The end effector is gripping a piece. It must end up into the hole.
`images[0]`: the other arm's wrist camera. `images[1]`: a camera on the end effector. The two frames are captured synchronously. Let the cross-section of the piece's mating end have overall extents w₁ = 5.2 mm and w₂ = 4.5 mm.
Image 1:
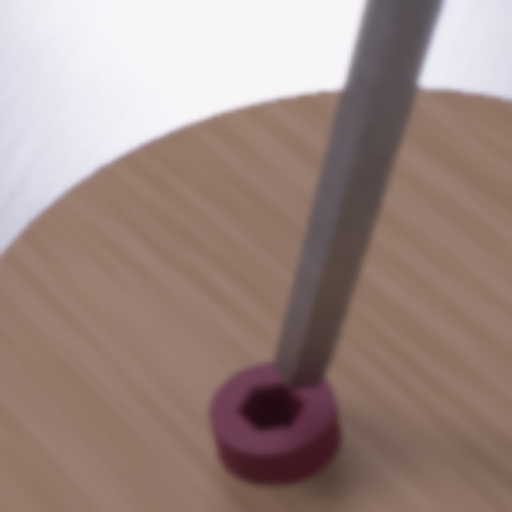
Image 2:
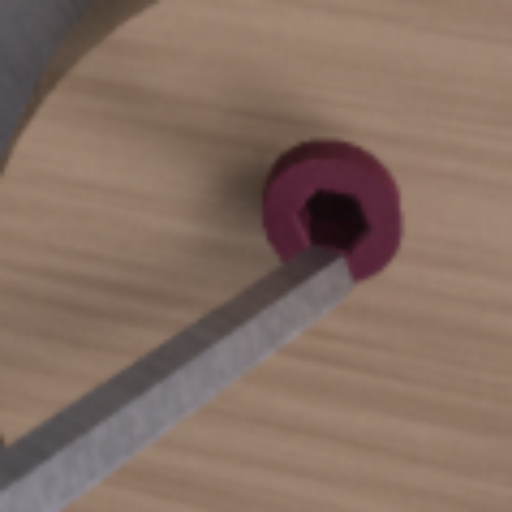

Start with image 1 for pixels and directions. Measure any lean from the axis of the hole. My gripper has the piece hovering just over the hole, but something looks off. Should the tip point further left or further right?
Further right.

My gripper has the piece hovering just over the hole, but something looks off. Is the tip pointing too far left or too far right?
Too far left.

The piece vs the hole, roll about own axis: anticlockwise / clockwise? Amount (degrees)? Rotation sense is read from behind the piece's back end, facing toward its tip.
0°

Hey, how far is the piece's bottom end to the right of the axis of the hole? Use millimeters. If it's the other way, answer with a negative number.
3.1

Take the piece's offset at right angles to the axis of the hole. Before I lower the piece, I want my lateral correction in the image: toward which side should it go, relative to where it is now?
The left.

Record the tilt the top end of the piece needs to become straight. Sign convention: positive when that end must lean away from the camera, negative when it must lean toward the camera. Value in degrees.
22°

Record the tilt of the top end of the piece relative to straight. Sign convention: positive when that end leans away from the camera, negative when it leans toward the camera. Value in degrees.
-22°

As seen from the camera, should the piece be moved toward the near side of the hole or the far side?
near

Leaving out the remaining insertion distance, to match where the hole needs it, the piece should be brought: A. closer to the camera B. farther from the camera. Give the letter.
A
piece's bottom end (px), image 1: [301, 366]
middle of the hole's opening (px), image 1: [272, 406]
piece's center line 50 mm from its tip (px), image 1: [396, 32]
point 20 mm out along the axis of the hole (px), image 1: [238, 232]
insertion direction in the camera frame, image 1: [0.04, 0.66, 0.75]
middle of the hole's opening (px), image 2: [331, 221]
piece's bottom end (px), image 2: [326, 274]
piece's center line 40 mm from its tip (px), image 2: [61, 459]
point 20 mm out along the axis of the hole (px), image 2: [332, 334]
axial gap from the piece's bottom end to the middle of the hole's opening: 2.6 mm
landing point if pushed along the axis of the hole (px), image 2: [326, 260]
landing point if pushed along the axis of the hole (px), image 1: [305, 387]

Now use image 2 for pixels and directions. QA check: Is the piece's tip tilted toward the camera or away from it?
The tip is tilted 4° away from the camera.

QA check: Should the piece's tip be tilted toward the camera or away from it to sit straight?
The tip should be tilted 4° toward the camera.
